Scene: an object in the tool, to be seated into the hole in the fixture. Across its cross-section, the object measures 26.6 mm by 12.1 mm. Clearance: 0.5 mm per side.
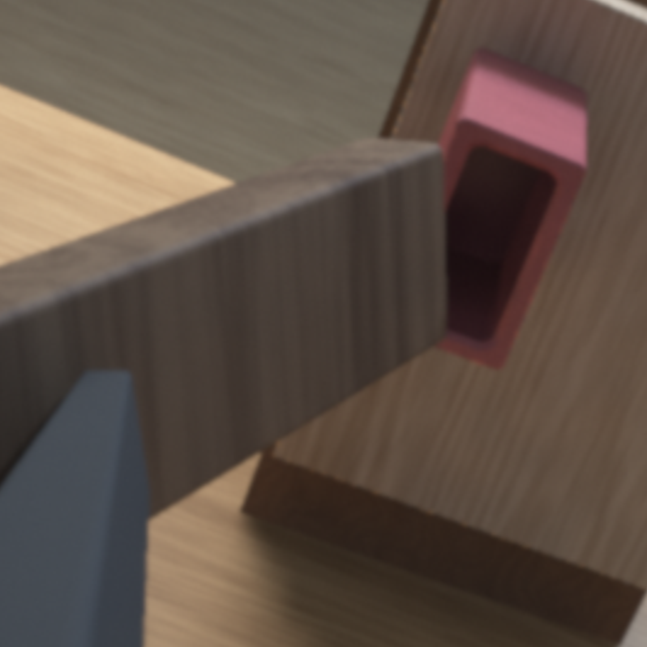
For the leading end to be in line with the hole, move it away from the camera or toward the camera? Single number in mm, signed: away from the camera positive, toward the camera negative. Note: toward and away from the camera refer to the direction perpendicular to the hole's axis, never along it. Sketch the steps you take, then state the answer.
Leading end at (403, 241), hole at (481, 248)
Gap along the axis ≈ 15.3 mm
Pushed straight in, it lands at (413, 204)
Its miss has a component of 27.9 px toward the camera
Scale that way ≈ 6.75 px/mm
Offset = 27.9 / 6.75 = 4.1 mm
Answer: +4.1
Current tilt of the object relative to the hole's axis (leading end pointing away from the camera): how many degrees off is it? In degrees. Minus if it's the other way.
+1
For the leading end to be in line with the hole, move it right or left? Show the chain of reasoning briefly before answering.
Leading end at (403, 241), hole at (481, 248)
Gap along the axis ≈ 15.3 mm
Pushed straight in, it lands at (413, 204)
Its miss has a component of 75.5 px left
Scale that way ≈ 7.19 px/mm
Offset = 75.5 / 7.19 = 10.5 mm
Answer: Right
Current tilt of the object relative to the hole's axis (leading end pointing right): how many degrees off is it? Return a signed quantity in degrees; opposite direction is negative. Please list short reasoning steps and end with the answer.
Leading end at (403, 241)
50 mm back along its center line: (196, 340)
If it were straight, that would be at (359, 399)
The difference has a component of 174.0 px left
At about 9.49 px/mm, that's 174.0 / 9.49 = 18.3 mm
Its rear end leans asin(18.3 / 50) = 21° that way, so its leading end points right
Answer: +21
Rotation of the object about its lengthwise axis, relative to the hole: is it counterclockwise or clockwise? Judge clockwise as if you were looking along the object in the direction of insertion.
Counterclockwise
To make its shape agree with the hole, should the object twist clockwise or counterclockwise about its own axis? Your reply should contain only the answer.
Clockwise
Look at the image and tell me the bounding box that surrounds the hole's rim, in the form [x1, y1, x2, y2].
[404, 143, 561, 348]
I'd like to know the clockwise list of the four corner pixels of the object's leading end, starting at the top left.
(358, 136), (443, 144), (447, 343), (365, 333)
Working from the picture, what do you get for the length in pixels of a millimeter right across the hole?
7.1
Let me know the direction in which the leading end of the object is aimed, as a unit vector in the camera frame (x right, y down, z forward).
[0.33, -0.32, 0.89]
